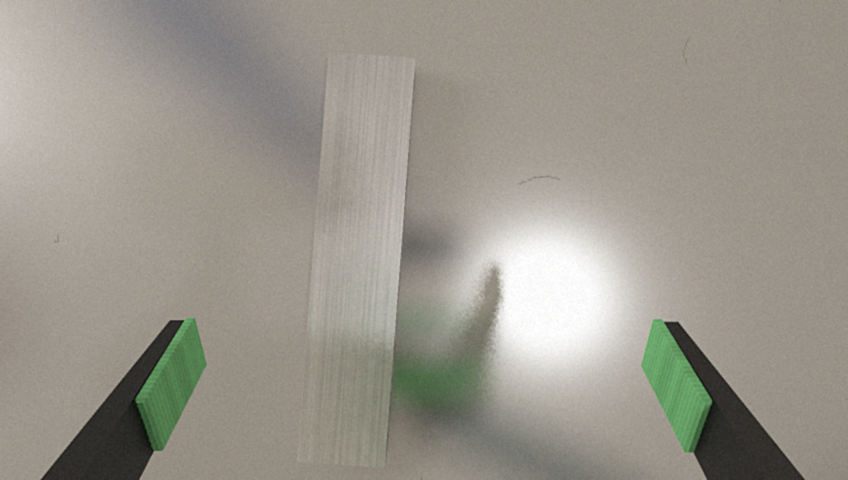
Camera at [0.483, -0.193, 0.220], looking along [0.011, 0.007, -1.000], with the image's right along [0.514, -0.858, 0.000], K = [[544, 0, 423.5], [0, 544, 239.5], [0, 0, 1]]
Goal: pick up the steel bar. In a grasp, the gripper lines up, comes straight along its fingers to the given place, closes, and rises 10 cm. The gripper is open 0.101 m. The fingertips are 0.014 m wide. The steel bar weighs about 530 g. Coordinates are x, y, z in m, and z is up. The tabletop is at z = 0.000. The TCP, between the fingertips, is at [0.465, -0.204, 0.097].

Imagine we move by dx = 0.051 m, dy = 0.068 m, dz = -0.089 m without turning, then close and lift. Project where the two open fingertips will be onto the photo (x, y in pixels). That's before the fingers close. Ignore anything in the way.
[212, 101] and [469, 102]

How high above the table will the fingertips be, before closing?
0.008 m

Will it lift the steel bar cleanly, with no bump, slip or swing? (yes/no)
no

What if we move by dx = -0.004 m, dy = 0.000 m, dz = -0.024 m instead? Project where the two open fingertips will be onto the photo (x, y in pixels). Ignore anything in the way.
[231, 337] and [602, 338]

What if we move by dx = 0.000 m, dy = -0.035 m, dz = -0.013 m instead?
[343, 404] and [747, 406]

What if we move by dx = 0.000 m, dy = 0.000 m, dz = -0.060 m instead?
[274, 310] and [573, 311]
